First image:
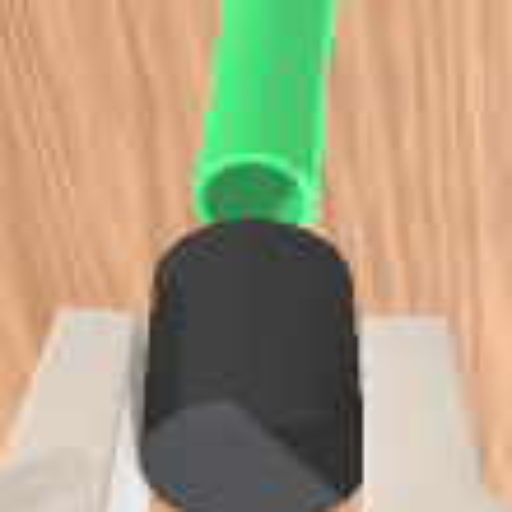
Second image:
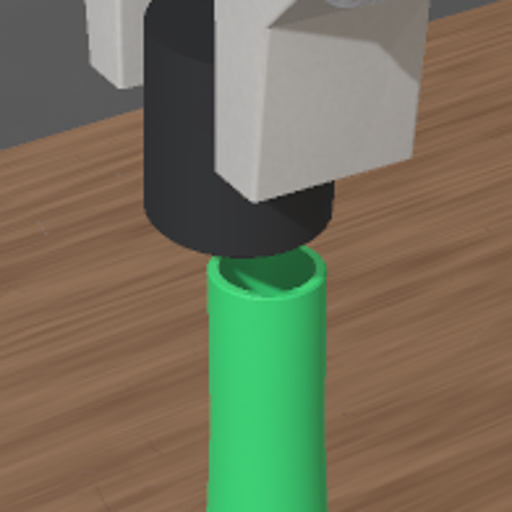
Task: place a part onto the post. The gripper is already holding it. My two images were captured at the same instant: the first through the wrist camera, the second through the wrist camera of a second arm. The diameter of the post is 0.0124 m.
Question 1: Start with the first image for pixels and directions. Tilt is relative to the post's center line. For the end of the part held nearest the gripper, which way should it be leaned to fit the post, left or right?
left
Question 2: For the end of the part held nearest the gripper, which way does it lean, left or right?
right
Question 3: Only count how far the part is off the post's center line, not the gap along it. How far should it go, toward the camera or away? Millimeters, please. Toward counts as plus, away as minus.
+3.5 mm
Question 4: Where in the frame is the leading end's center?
(252, 287)
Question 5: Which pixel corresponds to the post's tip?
(254, 201)
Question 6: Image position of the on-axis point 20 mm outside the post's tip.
(236, 353)
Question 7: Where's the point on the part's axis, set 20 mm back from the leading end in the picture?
(253, 453)
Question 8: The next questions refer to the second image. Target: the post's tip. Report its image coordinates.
(267, 266)
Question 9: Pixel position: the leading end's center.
(237, 205)
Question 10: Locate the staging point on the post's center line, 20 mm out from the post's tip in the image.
(266, 94)
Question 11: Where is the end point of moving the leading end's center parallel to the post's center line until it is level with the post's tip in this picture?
(238, 277)
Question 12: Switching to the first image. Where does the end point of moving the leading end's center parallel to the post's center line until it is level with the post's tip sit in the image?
(259, 228)
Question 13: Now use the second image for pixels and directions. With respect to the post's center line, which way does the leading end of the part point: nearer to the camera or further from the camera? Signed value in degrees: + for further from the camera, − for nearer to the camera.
4
